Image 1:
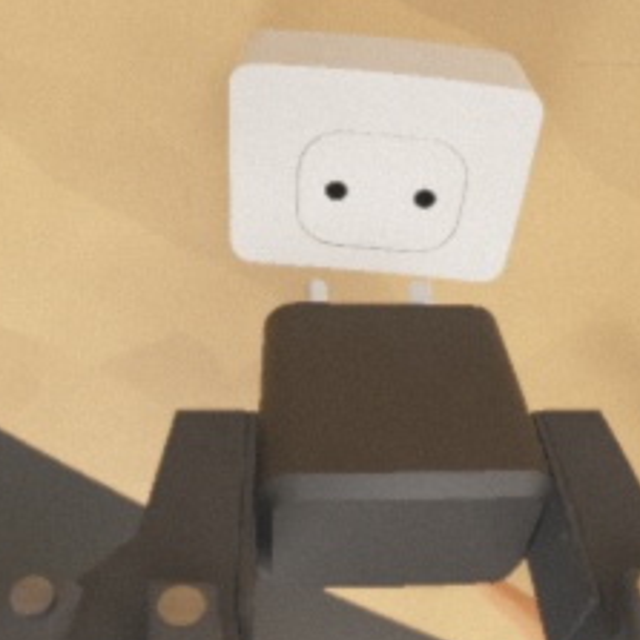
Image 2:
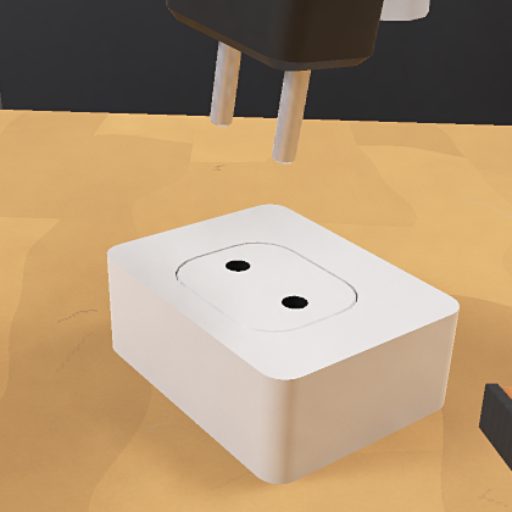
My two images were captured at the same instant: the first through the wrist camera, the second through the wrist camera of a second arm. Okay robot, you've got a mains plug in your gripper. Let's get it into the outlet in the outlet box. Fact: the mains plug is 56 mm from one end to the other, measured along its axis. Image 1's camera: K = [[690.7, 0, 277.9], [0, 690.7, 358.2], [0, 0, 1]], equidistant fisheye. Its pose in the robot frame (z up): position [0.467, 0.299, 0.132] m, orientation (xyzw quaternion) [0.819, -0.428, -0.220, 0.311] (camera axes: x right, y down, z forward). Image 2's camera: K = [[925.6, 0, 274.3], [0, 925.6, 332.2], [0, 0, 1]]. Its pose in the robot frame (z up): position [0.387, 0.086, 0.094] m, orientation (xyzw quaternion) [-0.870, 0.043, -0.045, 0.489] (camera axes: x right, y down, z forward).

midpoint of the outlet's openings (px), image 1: [380, 194]
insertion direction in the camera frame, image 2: [-0.04, 0.85, 0.52]
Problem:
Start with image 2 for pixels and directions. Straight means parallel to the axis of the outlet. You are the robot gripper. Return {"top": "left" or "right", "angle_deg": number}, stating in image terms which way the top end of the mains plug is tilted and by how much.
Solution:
{"top": "right", "angle_deg": 6.6}
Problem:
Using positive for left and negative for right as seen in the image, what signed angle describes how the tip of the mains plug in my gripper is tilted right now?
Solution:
6.6°
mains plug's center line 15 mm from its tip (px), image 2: [262, 61]
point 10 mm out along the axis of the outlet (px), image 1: [382, 219]
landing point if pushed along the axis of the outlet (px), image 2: [247, 281]
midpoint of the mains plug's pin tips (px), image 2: [250, 141]
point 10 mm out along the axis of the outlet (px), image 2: [266, 238]
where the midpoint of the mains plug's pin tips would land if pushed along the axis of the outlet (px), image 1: [366, 202]
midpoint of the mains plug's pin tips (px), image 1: [367, 288]
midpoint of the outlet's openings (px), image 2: [265, 283]
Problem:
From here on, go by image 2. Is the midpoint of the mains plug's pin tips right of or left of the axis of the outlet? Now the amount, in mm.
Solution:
3.7 mm left
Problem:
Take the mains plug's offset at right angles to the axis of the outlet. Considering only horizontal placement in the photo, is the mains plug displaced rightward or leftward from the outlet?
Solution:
It's displaced leftward.
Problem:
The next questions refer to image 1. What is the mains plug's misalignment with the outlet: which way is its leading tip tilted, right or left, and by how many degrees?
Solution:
Left, 5.1 degrees
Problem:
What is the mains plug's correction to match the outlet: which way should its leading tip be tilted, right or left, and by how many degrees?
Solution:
Right, 5.1 degrees
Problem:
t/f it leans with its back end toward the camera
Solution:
true
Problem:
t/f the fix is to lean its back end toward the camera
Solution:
false
